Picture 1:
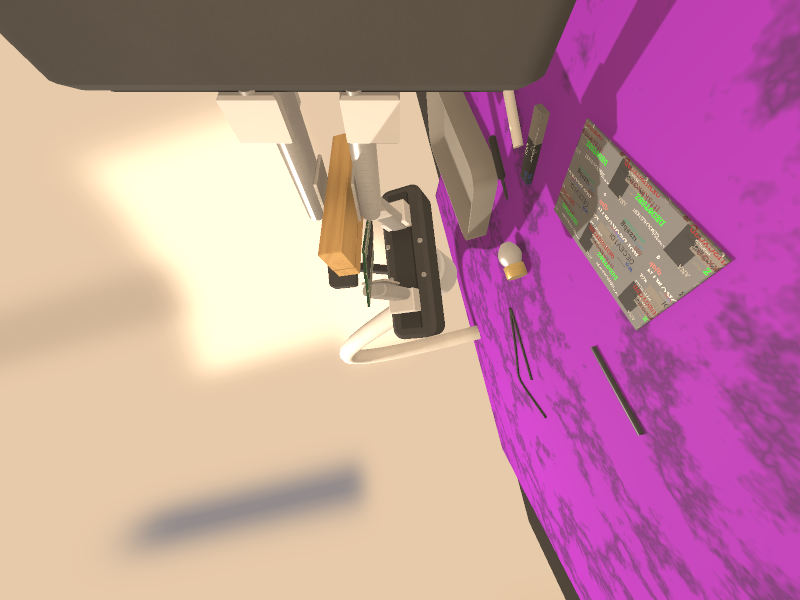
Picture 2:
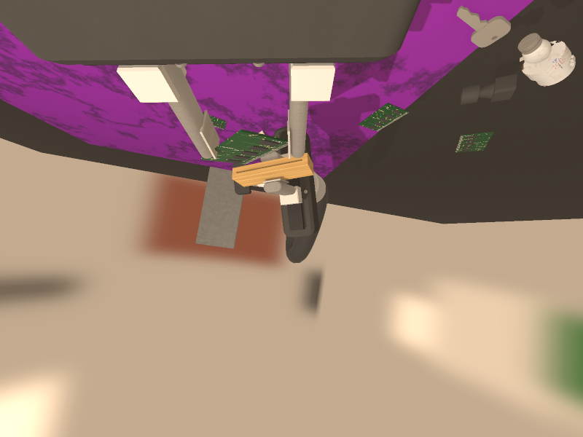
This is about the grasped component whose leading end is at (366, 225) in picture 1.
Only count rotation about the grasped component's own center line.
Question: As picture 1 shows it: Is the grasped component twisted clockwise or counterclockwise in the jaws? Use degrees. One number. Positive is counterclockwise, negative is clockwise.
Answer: -6

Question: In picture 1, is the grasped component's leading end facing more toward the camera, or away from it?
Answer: toward

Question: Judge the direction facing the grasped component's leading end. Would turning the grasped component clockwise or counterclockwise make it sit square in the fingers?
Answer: counterclockwise
